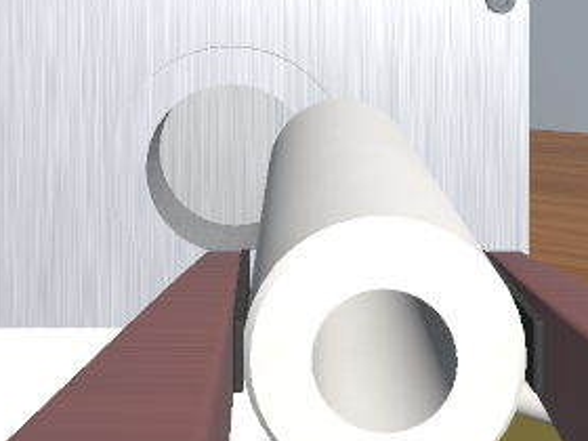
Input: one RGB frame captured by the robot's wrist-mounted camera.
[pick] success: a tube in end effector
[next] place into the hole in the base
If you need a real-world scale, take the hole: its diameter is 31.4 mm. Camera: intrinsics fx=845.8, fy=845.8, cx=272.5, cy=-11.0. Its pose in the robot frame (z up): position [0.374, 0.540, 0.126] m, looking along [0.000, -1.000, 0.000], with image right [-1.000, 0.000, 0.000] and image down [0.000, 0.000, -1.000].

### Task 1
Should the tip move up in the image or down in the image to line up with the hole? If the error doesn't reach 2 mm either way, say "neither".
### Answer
neither

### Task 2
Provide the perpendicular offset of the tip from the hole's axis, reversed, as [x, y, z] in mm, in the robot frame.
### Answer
[20.3, 0.0, 0.0]

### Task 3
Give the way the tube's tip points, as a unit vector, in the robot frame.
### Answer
[-0.03, -1.00, 0.02]

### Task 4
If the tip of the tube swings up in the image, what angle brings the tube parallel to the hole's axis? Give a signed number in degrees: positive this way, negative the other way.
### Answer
-1

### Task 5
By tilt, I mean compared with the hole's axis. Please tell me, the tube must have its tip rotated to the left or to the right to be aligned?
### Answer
To the left.

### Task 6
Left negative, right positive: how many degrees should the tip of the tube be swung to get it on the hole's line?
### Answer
-2°

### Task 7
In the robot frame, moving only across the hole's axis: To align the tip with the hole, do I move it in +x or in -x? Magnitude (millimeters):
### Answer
+x, 20.3 mm

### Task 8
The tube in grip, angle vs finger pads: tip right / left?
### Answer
Right
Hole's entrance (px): (230, 168)
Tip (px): (342, 171)
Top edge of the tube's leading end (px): (342, 98)
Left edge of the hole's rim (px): (146, 168)
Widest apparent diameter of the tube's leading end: 147 px
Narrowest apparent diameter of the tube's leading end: 145 px
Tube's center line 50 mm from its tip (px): (363, 268)
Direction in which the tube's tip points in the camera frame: [0.03, -0.02, 1.00]

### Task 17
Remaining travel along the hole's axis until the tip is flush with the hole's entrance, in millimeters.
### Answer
Unclear from nearly end-on: probably 0 to 14 mm. A look from the side would settle it.
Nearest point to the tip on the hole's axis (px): (230, 172)
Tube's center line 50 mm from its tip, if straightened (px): (375, 260)
